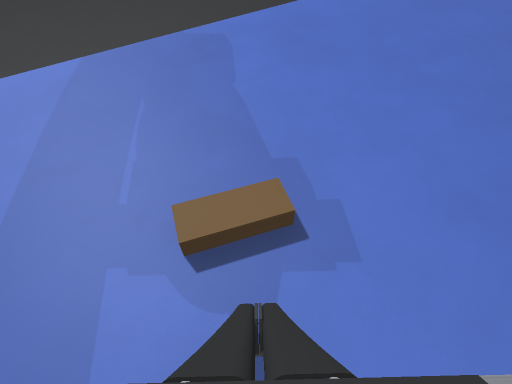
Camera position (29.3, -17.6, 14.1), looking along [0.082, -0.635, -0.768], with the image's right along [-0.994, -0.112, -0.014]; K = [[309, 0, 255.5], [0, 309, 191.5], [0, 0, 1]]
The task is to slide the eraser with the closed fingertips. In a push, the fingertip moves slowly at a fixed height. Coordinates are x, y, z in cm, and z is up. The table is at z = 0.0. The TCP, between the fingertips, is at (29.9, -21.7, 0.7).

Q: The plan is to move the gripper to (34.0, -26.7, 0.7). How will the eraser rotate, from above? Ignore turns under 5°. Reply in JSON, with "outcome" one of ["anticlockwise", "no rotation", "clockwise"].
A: {"outcome": "clockwise"}

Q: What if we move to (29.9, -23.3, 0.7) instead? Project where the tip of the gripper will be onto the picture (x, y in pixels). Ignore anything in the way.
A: (262, 284)
